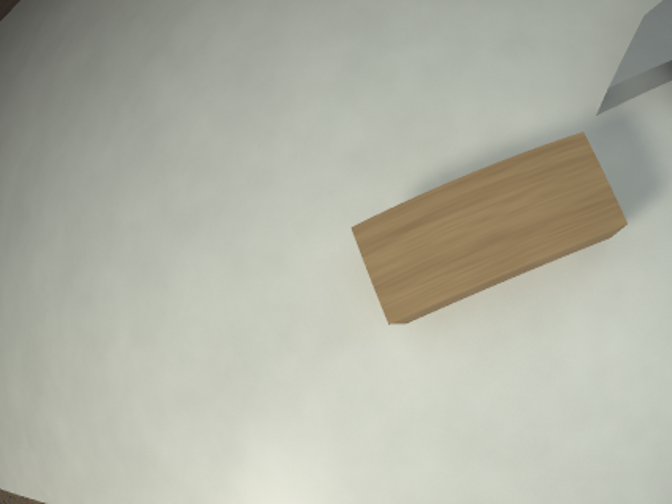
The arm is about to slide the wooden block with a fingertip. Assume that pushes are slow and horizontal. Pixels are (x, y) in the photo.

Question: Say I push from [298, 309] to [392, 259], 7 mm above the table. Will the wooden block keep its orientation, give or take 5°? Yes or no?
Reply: Yes
